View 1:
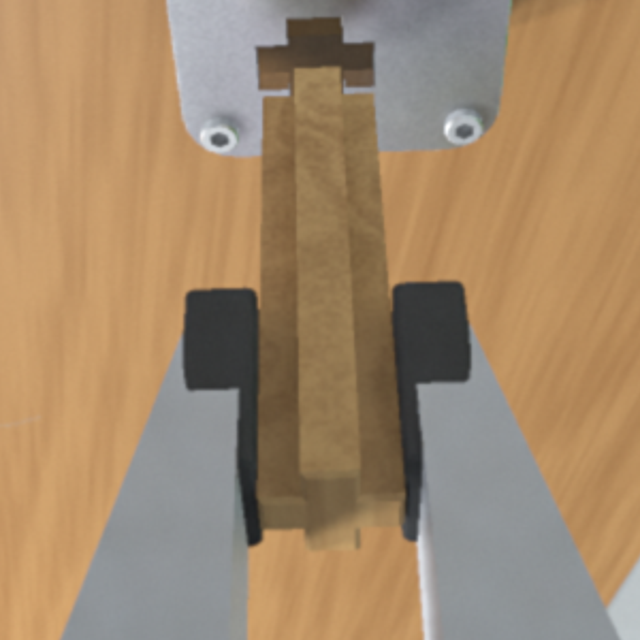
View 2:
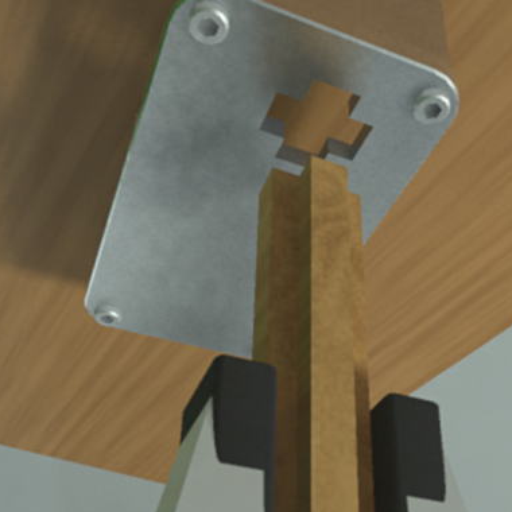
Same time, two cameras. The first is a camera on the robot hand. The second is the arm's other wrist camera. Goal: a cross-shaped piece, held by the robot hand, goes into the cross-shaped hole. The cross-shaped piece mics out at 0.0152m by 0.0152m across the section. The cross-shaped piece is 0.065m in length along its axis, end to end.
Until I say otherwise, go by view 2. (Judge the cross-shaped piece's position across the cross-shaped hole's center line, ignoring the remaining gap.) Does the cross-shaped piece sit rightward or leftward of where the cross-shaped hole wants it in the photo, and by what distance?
Leftward, 1.1 mm
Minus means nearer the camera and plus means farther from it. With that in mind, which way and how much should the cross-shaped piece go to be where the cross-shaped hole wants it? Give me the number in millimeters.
-2.1 mm
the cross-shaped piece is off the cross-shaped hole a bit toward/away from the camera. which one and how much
away, 2.1 mm
